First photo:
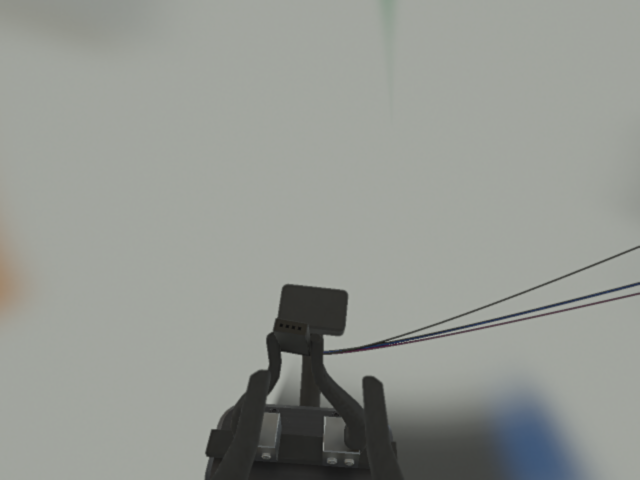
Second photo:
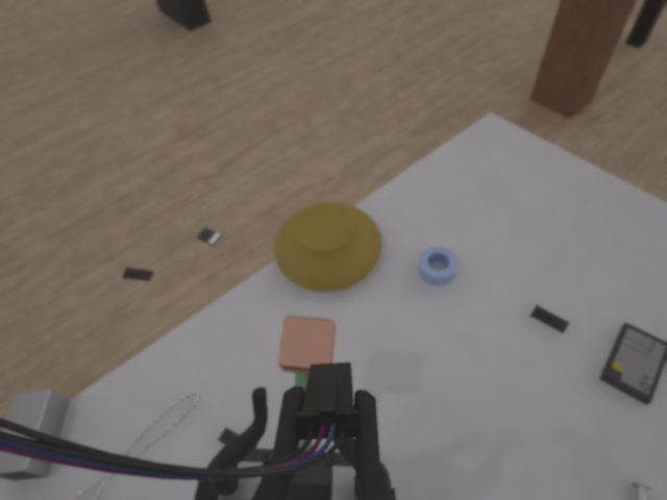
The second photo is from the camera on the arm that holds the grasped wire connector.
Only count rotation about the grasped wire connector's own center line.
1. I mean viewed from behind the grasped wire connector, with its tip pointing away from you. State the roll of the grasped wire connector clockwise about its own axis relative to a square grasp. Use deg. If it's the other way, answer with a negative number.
-7

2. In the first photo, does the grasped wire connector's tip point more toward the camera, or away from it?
toward

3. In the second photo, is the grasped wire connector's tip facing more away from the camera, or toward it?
away

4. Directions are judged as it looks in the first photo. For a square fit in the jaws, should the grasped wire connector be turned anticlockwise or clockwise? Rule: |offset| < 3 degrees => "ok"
anticlockwise
